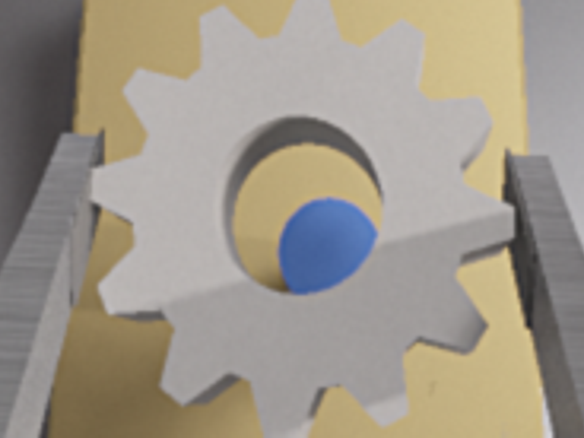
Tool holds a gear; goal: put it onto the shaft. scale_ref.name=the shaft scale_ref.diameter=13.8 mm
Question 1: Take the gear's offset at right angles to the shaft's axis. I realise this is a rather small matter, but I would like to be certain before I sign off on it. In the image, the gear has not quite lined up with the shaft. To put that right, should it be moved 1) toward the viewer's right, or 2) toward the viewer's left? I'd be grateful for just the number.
1

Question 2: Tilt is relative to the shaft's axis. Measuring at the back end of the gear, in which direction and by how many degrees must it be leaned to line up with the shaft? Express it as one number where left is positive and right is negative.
-2°

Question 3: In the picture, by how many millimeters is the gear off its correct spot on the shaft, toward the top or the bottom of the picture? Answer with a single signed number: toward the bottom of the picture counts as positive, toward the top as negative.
-0.9 mm
